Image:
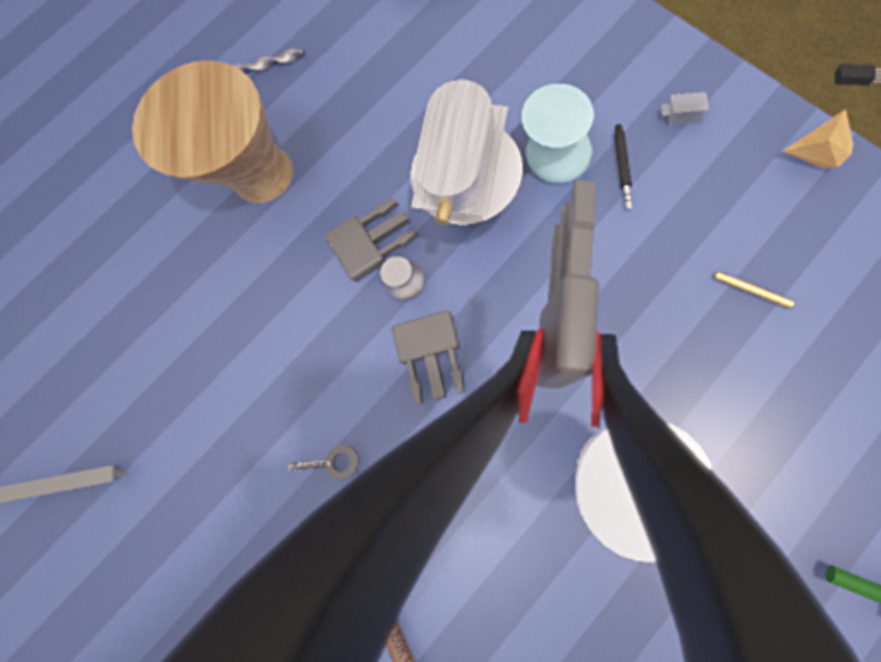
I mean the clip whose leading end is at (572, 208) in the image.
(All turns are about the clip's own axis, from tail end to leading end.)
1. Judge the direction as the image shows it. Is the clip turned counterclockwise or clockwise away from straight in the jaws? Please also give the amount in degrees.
14 degrees clockwise
